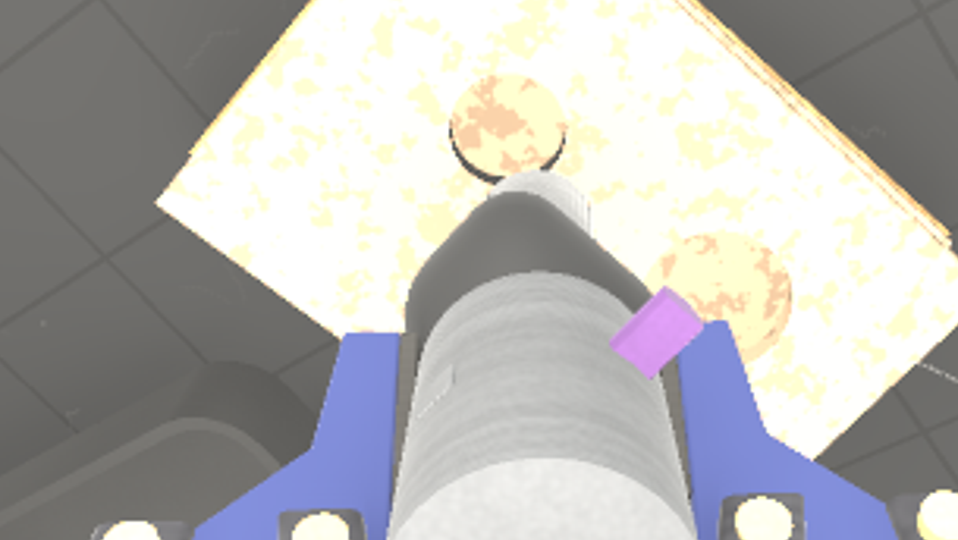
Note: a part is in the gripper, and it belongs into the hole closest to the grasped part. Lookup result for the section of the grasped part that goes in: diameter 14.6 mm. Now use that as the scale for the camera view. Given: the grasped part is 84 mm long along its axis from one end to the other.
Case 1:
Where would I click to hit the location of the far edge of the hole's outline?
(507, 186)
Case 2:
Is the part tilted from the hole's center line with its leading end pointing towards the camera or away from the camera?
away
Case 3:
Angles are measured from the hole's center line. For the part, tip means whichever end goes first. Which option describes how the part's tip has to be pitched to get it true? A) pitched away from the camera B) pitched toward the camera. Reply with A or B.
B
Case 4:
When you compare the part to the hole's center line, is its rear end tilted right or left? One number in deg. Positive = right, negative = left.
0
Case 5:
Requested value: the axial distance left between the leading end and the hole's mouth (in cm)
0.69
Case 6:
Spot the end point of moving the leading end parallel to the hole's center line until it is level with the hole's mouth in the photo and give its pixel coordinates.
(535, 206)
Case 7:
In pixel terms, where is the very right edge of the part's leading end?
(590, 224)
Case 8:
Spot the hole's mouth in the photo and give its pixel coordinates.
(507, 131)
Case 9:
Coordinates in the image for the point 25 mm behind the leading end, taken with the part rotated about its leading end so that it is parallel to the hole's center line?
(537, 302)
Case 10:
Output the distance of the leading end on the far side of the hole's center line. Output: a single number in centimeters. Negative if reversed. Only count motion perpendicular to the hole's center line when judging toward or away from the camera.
1.02
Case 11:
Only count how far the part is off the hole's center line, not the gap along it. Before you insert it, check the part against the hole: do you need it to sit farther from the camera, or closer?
Closer
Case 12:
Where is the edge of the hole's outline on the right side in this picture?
(566, 131)
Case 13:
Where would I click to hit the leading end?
(535, 224)
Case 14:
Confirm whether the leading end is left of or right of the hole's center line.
right
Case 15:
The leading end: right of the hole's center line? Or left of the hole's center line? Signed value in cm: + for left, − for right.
-0.36
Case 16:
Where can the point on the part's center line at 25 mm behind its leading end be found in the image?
(536, 294)
